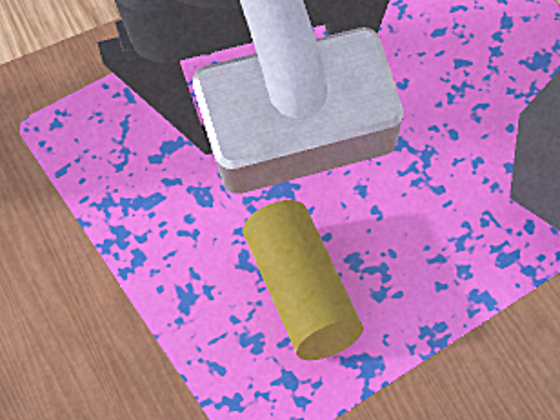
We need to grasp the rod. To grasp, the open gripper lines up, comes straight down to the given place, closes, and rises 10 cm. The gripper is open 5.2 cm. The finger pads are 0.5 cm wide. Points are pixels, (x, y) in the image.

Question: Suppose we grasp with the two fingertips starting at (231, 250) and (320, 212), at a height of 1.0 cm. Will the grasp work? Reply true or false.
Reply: true
